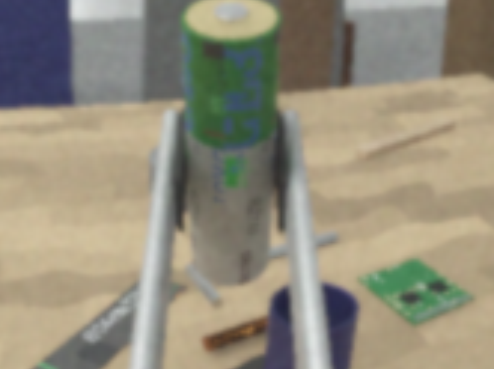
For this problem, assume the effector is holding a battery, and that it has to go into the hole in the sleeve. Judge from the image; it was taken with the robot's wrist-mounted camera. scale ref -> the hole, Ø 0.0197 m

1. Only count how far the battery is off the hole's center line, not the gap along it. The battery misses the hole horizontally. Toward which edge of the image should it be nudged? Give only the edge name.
right
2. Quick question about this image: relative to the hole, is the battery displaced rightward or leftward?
It's displaced leftward.
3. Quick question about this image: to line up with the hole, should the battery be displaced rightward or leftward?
It should be displaced rightward.
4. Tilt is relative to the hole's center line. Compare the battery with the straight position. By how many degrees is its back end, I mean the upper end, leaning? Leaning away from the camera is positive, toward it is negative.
-16°
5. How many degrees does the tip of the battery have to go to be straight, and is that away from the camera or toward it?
16°, toward the camera
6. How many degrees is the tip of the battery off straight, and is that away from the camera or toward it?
16°, away from the camera
